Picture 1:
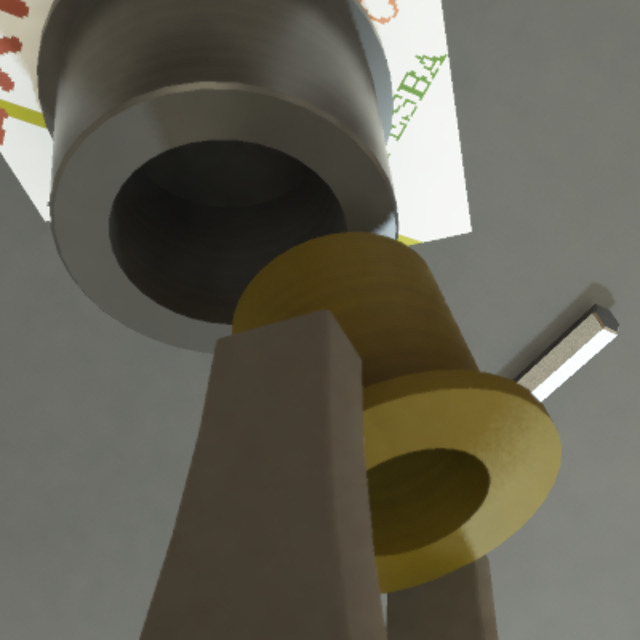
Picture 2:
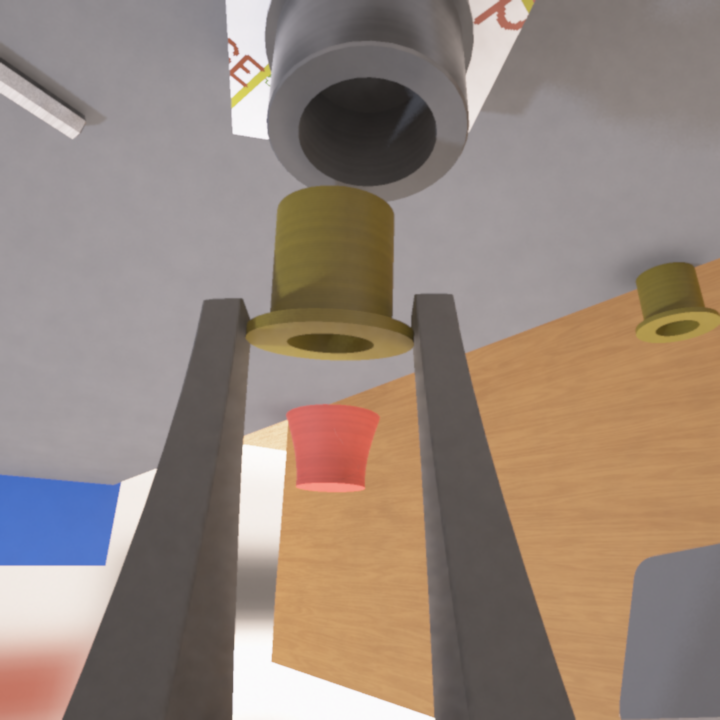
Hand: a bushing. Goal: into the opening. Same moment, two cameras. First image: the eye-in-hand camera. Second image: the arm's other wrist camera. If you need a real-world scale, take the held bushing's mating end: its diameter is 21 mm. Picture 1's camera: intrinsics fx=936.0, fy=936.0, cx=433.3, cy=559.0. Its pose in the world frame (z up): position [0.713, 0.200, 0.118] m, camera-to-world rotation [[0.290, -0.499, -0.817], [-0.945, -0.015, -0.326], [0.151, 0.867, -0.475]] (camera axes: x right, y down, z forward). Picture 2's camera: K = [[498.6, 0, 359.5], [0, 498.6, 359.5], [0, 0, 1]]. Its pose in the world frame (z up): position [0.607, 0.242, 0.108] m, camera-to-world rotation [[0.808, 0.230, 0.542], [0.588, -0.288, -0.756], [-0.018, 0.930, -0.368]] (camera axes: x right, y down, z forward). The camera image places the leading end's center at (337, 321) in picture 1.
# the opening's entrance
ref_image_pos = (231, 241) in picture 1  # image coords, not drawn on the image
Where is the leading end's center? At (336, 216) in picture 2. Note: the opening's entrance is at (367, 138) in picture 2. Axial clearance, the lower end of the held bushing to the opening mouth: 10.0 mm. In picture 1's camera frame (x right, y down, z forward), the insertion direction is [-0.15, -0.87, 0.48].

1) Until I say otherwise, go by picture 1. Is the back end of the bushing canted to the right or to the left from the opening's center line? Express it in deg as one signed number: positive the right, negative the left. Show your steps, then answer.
Leading end at (337, 321)
20 mm back along its center line: (398, 475)
If it were straight, that would be at (360, 488)
The difference has a component of 38.3 px to the right
At about 11.22 px/mm, that's 38.3 / 11.22 = 3.4 mm
Its back end leans asin(3.4 / 20) = 10° that way, so its leading end points to the left
Final answer: +10
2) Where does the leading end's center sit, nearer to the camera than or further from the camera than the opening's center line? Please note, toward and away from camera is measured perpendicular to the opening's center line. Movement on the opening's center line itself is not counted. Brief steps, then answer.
Picture 1: leading end at (337, 321), opening at (231, 241)
Picture 2: leading end at (336, 216), opening at (367, 138)
Let g be the gap along the axis, d the offset away from picture 1's camera, and s the offset to the right in picture 1
s ≈ 9.6 mm
In picture 1 it looks 7.5 mm out along the axis: 0.67 g + 0.74 d - 0.05 s = 7.5
In picture 2 it looks 12.9 mm out along the axis: 0.7 g - 0.28 d + 0.66 s = 12.9
Solving: g = 10.1 mm, d = 1.7 mm
Final answer: further
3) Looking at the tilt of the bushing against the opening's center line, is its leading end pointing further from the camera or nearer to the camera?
further
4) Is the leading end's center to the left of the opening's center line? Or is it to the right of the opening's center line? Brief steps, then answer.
Leading end at (337, 321), opening at (231, 241)
Gap along the axis ≈ 10.0 mm
Pushed straight in, it lands at (327, 250)
Its miss has a component of 94.5 px to the right
Scale that way ≈ 9.81 px/mm
Offset = 94.5 / 9.81 = 9.6 mm
Final answer: right
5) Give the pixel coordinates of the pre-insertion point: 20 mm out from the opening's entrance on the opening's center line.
(242, 396)
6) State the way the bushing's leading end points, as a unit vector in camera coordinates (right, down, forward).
[-0.32, -0.81, 0.50]
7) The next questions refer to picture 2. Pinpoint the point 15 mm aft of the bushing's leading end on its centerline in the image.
(332, 296)
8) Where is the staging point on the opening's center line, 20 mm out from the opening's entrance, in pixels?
(365, 236)
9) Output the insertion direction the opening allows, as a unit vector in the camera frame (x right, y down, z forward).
[0.02, -0.93, 0.37]
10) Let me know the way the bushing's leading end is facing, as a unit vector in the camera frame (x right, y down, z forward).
[0.03, -0.98, 0.20]
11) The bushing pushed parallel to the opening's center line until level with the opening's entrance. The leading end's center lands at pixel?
(338, 172)
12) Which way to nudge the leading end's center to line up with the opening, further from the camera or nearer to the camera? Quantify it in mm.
8.4 mm nearer
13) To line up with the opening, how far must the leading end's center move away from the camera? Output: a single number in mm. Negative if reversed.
-8.4
